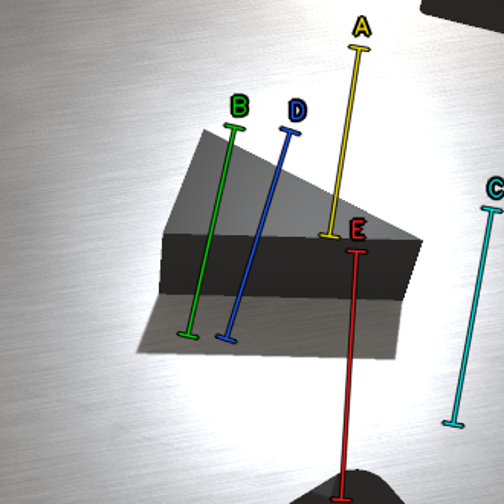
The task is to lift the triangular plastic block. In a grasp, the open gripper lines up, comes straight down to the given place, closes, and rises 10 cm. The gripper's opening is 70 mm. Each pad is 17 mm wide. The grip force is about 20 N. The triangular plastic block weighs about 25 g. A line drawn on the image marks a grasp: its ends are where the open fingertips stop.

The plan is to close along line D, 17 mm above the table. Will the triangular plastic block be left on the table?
No
